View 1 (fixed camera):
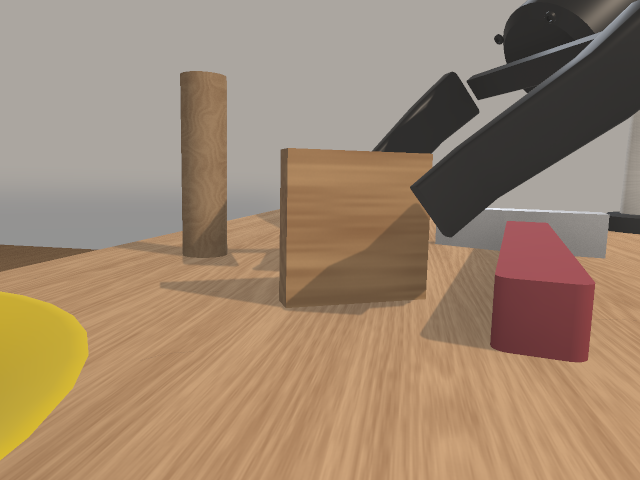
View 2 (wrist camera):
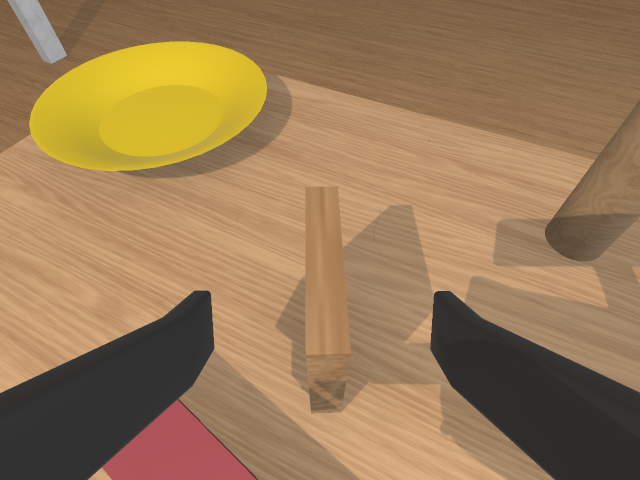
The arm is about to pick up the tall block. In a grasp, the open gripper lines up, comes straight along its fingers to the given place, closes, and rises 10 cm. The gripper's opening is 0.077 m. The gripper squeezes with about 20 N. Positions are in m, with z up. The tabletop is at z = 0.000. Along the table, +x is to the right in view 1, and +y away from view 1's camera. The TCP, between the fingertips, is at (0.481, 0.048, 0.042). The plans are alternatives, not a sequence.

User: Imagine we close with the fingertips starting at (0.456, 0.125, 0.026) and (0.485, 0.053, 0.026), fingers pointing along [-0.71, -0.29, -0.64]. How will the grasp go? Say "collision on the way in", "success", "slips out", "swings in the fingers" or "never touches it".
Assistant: collision on the way in

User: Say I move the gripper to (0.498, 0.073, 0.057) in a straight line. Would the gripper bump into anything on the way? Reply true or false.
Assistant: false

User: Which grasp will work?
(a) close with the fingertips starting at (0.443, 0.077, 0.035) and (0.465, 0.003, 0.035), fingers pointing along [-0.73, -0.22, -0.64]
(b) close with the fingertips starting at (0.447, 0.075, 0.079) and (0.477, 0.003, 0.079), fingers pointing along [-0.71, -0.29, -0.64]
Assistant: (a)

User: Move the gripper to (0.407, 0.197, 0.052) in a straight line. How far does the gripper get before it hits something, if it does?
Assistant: About 0.034 m

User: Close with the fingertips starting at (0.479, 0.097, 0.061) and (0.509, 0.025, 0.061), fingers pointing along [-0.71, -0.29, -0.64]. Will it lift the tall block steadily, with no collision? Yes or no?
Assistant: Yes

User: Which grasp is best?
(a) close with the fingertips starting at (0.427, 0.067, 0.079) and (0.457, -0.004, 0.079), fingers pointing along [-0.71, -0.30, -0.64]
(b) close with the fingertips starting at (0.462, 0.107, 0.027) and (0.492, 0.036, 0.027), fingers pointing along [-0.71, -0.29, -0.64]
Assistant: (b)

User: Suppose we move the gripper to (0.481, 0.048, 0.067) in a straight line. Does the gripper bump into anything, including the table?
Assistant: No.

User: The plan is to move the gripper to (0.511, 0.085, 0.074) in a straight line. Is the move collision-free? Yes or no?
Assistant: Yes

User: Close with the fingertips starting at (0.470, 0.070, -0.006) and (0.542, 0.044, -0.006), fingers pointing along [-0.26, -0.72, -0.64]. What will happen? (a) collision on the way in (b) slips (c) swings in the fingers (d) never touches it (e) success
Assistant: a
